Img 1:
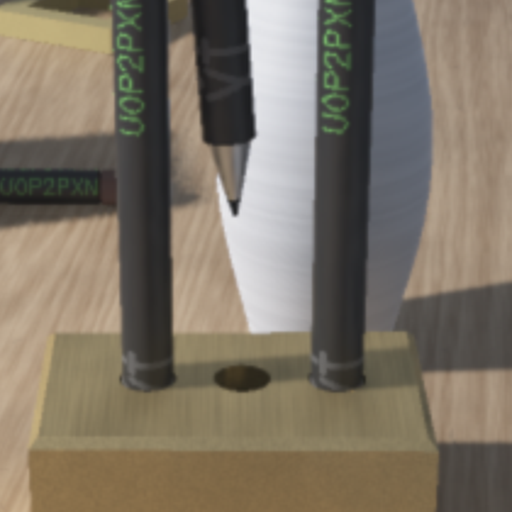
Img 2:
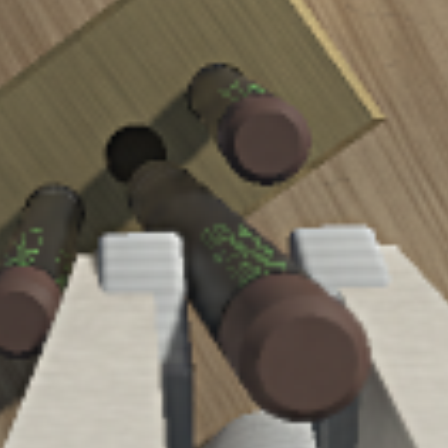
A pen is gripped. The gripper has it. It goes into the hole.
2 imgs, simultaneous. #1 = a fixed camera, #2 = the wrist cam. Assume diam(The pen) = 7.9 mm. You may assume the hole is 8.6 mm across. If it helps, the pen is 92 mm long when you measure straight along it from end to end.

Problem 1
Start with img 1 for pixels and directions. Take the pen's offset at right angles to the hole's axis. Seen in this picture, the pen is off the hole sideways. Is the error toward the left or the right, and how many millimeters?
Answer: Toward the left, 1.0 mm
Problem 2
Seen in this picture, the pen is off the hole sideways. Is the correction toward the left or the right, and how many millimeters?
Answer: Toward the right, 1.0 mm
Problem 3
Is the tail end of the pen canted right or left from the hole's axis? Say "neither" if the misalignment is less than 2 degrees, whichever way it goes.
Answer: Left
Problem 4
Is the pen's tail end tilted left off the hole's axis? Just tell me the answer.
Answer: Yes
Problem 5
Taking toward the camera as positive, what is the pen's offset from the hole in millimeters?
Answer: -1.5 mm
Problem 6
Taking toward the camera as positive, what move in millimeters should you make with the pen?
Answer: 1.5 mm
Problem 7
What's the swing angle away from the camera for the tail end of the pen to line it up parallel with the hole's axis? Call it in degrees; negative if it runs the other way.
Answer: -2.5
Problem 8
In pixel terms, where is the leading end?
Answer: [235, 216]
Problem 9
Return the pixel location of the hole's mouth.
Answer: [242, 378]
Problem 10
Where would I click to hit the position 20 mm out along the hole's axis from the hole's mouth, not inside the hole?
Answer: [242, 257]
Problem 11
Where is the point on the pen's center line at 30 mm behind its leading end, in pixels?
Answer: [219, 14]
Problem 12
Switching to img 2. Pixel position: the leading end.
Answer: [150, 181]
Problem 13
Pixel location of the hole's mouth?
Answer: [135, 155]
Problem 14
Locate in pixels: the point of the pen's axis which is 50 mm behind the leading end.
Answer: [207, 247]
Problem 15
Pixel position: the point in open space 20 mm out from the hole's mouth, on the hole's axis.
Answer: [136, 171]
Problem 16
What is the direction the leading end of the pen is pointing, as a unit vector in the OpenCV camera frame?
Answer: [0.00, -0.21, 0.98]
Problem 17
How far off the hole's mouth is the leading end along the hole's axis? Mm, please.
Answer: 25.8 mm
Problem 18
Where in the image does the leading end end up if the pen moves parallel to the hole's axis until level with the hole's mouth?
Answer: [147, 159]
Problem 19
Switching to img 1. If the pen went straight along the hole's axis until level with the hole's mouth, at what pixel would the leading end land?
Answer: [235, 373]
